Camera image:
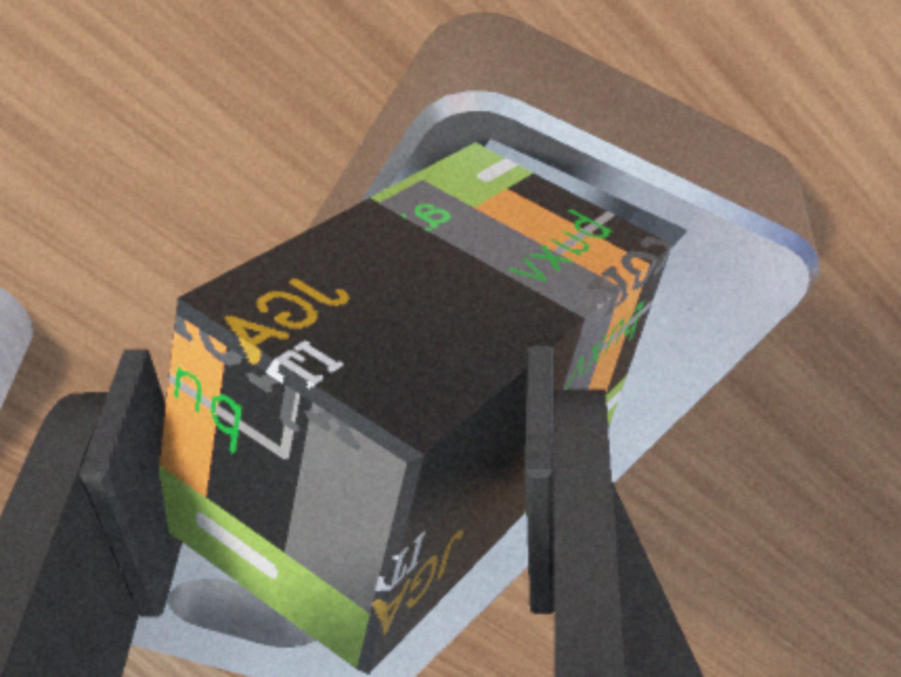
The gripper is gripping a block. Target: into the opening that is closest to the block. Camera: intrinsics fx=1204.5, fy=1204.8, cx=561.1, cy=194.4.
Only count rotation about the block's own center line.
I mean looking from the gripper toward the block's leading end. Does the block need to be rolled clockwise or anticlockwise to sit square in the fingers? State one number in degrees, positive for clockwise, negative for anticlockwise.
-16
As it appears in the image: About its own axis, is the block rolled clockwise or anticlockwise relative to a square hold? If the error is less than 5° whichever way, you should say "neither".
clockwise
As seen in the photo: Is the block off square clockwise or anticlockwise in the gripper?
clockwise
